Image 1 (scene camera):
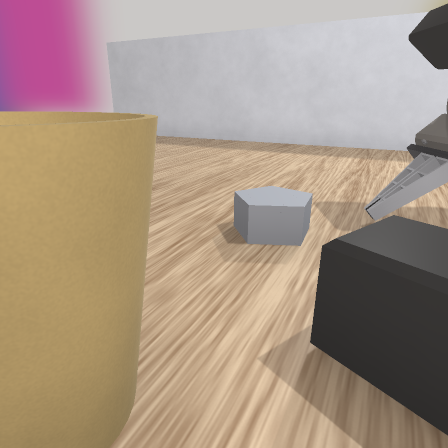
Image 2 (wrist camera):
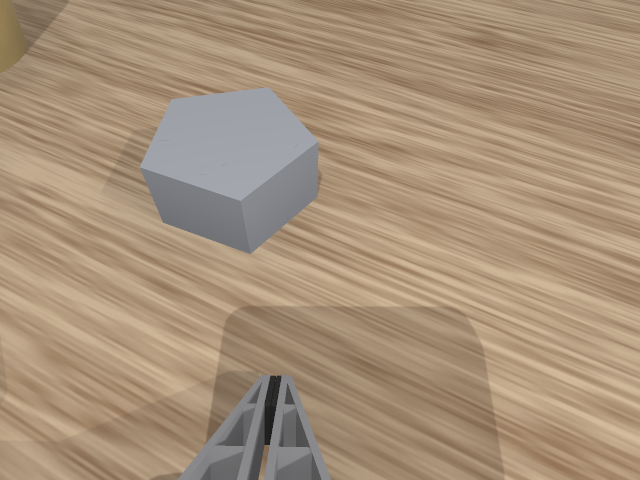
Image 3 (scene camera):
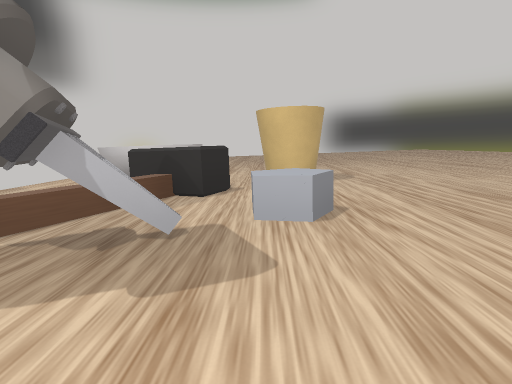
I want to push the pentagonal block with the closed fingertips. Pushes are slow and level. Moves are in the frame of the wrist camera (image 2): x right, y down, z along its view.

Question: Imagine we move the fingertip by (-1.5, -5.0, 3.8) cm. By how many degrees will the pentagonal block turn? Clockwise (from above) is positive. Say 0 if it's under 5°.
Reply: 0
